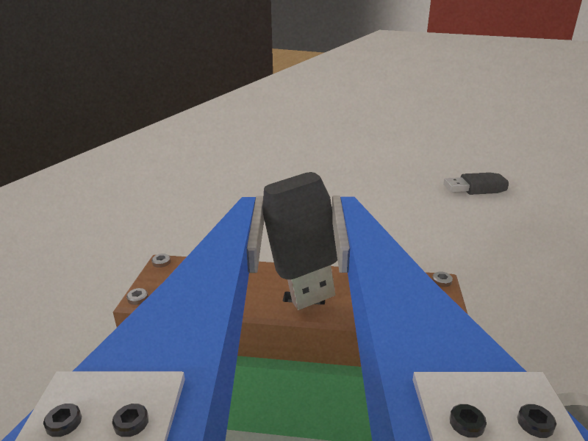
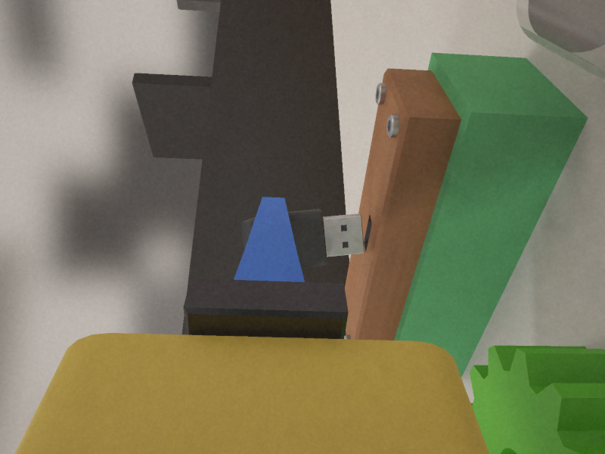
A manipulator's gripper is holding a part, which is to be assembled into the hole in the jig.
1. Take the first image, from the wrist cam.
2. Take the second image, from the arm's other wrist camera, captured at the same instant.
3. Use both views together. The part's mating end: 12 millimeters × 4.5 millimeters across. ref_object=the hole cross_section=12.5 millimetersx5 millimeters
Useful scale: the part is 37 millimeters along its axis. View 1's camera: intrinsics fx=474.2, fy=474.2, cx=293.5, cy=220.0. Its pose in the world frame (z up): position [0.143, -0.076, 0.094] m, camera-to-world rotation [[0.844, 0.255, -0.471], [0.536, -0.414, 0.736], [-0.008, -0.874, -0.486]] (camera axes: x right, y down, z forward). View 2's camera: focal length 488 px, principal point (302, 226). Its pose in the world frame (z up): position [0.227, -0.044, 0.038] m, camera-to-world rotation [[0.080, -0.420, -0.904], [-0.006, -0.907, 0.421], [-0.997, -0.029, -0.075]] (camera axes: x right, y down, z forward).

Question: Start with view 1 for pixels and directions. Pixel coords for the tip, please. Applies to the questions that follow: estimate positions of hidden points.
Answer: (314, 299)
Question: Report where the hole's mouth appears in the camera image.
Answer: (304, 298)
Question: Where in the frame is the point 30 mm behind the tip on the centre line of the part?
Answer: (296, 206)
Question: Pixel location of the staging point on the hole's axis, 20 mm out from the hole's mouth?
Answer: (304, 240)
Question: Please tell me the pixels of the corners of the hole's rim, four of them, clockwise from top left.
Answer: (284, 291), (325, 294), (324, 304), (282, 301)
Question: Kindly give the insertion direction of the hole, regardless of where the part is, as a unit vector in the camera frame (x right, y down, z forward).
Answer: [0.01, 0.87, 0.49]
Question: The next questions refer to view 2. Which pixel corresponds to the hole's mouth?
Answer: (367, 233)
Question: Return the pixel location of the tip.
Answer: (362, 233)
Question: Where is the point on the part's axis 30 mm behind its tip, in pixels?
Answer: (266, 242)
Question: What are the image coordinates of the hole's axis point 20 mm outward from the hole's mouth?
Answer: (305, 231)
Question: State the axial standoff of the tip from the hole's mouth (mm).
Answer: 2.7 mm
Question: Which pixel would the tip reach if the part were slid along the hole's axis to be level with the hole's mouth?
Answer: (371, 233)
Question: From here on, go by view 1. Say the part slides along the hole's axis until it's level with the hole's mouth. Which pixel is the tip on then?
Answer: (314, 306)
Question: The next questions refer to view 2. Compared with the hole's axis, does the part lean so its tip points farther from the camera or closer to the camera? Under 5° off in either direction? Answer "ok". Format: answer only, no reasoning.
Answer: closer
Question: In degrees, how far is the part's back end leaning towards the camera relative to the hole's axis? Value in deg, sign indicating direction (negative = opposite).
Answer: -6
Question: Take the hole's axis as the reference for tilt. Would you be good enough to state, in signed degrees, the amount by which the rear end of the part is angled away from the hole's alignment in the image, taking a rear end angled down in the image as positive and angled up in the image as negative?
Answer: +7°
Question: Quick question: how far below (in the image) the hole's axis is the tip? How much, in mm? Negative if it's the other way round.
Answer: -0.1
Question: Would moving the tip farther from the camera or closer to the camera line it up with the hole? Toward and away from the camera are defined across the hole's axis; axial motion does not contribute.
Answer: farther
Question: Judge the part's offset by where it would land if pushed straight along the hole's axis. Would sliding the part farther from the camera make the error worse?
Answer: No
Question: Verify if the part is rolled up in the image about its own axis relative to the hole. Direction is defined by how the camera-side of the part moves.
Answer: yes
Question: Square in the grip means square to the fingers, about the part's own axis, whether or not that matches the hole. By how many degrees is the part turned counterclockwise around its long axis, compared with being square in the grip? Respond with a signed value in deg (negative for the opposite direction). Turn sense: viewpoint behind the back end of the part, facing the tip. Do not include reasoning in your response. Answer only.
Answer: 22
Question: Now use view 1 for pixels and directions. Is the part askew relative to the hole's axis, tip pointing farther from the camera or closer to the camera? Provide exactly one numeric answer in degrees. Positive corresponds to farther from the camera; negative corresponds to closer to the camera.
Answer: -1
